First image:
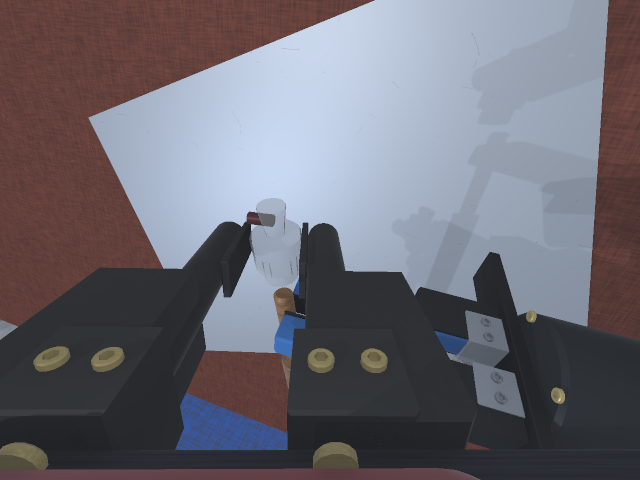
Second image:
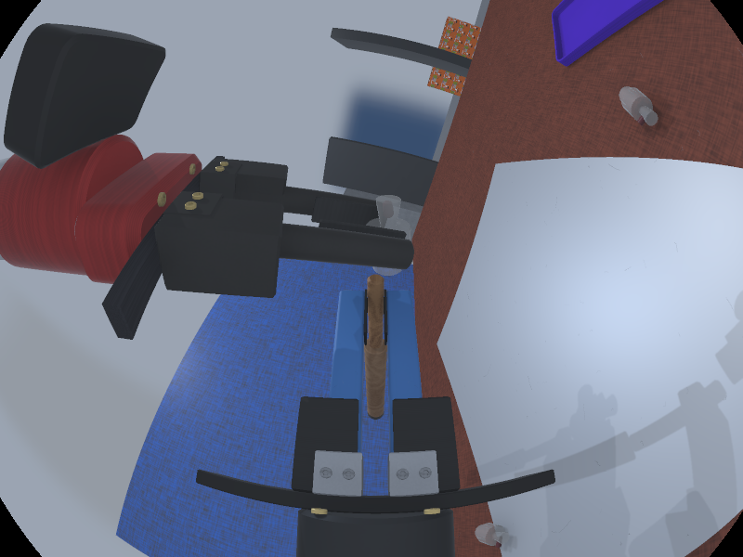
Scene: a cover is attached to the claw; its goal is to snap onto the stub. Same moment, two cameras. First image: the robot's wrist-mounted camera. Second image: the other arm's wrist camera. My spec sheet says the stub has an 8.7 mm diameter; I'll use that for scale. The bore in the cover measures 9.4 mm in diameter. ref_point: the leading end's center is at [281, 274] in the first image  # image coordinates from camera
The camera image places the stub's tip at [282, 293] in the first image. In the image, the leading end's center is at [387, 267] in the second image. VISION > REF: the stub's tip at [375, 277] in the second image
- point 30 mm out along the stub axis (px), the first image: [272, 239]
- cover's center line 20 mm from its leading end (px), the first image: [276, 239]
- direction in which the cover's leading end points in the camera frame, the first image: [0.03, 0.77, 0.64]
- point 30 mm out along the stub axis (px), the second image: [375, 223]
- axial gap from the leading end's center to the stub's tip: 5.2 mm
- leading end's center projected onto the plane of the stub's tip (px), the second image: [387, 275]
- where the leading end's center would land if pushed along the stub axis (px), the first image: [283, 282]
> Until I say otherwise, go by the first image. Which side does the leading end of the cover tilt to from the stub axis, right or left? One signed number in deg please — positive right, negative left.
-1
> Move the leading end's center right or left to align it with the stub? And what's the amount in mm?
1.1 mm left
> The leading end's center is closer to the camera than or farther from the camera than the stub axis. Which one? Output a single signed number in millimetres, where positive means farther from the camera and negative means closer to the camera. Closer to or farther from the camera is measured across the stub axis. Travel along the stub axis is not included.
6.3
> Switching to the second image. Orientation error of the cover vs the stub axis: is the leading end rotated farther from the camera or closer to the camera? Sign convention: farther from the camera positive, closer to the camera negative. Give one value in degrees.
1
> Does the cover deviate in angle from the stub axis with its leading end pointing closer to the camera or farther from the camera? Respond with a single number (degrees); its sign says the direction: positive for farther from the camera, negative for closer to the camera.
1
